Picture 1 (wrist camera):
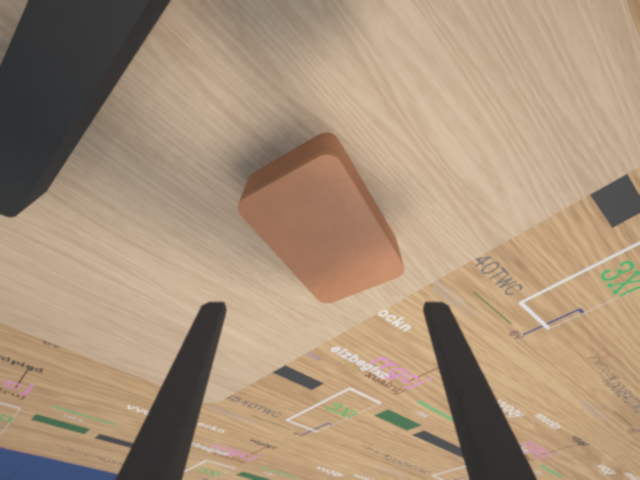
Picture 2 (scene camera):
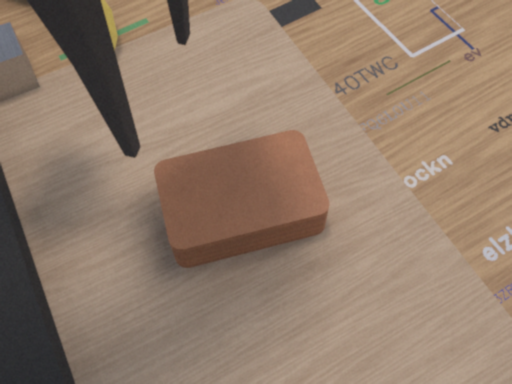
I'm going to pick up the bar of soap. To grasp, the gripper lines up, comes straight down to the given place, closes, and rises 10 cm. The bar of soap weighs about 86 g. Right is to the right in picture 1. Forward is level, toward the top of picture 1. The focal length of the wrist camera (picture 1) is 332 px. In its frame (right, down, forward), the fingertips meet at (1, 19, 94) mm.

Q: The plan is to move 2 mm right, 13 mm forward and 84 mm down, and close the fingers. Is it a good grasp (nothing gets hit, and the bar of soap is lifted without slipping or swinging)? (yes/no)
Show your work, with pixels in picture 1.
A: Open fingertips: (266, 143) and (389, 142)
Their height above the table: 8 mm
Way in: clear.
The fingers overlap it by 17 mm from their tips.
They meet a corner or a slope.
That's too steep for friction to hold.
Answer: no
